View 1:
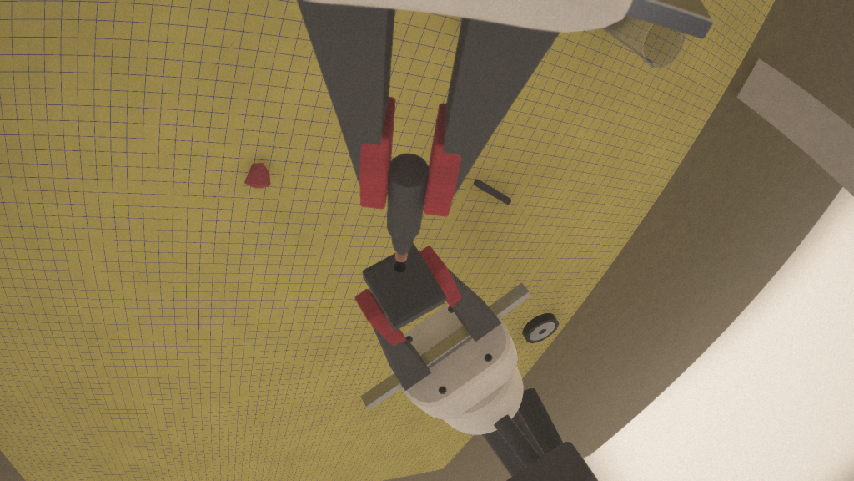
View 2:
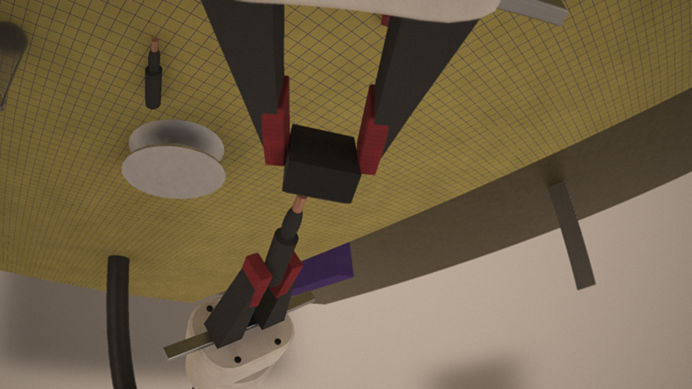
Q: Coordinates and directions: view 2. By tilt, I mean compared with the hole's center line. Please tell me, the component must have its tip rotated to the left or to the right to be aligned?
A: To the left.

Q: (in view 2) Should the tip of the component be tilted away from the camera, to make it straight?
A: Yes

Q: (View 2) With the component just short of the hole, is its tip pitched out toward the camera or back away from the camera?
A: Out toward the camera
